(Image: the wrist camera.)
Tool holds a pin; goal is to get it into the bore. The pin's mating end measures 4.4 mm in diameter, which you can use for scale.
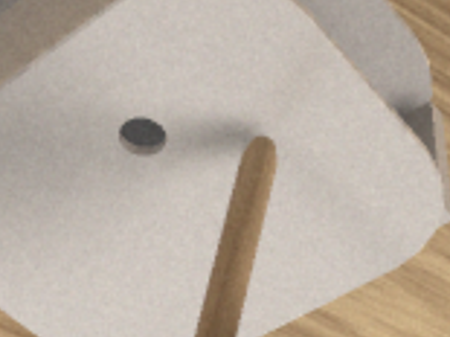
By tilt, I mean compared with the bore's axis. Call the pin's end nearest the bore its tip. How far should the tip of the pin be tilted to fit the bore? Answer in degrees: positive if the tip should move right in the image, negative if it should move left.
-9°
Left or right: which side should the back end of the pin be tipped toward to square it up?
Right
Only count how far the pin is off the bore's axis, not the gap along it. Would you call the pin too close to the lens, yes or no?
Yes
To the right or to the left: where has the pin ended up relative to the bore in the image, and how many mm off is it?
To the right, 15 mm
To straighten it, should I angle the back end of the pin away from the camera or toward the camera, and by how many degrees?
Toward the camera, 7 degrees
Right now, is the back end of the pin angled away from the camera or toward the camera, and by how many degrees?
Away from the camera, 7 degrees
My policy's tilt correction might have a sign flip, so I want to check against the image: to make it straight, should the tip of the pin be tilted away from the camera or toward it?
The tip should be tilted away from the camera.
